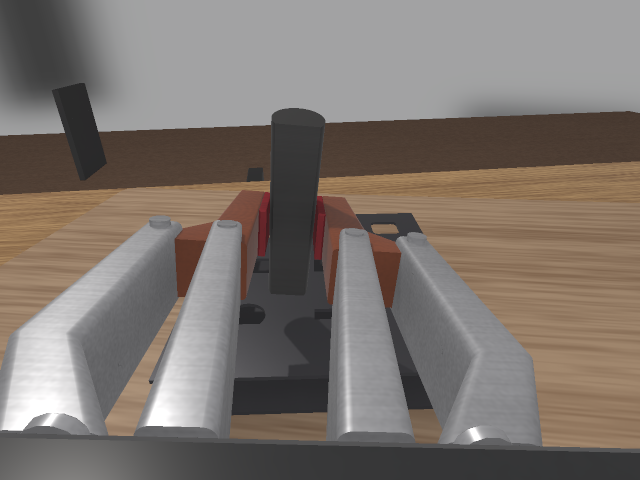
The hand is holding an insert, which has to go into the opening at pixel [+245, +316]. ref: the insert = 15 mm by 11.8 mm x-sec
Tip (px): [287, 286]
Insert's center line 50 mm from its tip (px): [294, 175]
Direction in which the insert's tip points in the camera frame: [-0.10, 0.76, 0.64]
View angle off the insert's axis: 42.7°
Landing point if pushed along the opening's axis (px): [289, 315]
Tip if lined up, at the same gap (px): [241, 287]

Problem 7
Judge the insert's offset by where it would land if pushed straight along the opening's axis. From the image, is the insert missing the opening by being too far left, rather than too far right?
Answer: No

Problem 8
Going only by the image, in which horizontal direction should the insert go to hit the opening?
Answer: Leftward

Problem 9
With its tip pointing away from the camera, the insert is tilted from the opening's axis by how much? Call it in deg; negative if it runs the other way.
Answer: 13.4

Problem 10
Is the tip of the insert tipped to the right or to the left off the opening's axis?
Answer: Left
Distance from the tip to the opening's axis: 18 mm
